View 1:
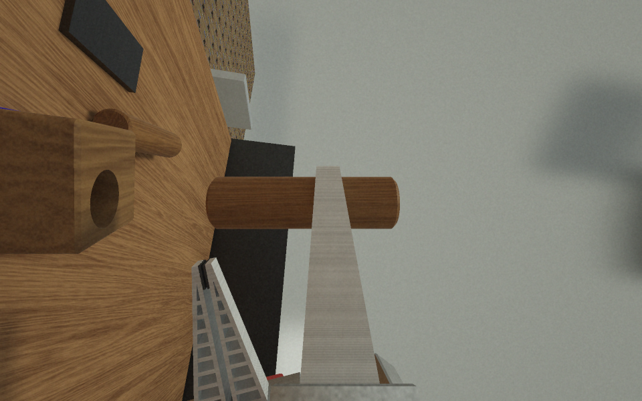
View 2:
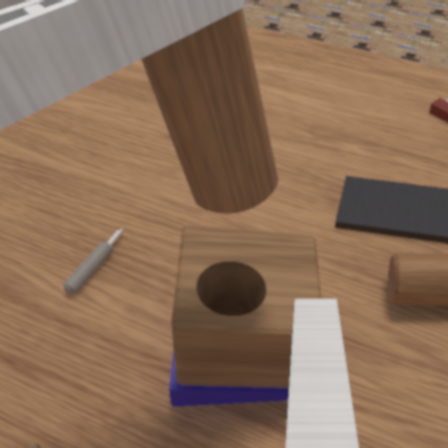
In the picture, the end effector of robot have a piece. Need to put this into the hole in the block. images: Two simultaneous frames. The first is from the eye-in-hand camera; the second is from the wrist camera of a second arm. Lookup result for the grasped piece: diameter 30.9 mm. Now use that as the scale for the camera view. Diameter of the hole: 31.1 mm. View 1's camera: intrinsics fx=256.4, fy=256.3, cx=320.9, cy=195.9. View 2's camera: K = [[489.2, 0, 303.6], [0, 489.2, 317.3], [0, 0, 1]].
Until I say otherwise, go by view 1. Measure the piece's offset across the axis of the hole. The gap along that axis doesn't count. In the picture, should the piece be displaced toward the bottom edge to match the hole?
Yes
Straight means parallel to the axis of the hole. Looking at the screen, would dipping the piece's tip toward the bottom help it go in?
No
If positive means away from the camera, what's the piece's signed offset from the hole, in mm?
-1.4 mm
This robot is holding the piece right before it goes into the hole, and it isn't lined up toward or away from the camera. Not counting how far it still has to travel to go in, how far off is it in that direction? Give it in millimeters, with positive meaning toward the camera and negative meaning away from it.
+1.4 mm
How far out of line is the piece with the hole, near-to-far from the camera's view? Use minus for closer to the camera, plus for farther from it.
-1.4 mm
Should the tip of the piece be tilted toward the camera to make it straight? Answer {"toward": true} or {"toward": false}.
{"toward": true}
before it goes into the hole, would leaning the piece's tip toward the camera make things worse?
no
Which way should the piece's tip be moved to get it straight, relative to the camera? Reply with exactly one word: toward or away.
toward
